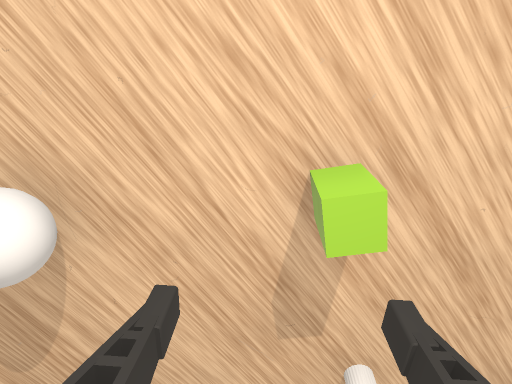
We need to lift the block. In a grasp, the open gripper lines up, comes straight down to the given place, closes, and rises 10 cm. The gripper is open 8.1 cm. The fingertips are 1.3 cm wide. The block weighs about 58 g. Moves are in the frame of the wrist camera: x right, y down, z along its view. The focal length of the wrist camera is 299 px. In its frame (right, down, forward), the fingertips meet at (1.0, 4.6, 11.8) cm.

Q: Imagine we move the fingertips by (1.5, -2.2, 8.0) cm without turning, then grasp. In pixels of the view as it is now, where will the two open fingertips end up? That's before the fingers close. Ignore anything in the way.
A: (233, 224) and (355, 231)

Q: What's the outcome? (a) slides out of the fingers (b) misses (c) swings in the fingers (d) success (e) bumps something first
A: e
